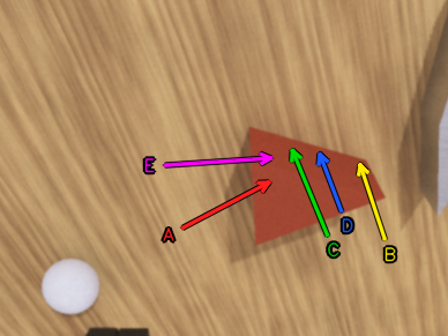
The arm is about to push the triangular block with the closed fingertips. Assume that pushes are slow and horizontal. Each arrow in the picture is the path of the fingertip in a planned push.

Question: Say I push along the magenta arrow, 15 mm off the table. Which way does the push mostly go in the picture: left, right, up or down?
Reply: right

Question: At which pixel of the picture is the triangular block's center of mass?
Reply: (292, 182)

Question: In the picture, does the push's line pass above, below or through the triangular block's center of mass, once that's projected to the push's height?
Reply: Above it

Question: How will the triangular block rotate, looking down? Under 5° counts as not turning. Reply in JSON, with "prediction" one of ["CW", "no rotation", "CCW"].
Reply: {"prediction": "CW"}
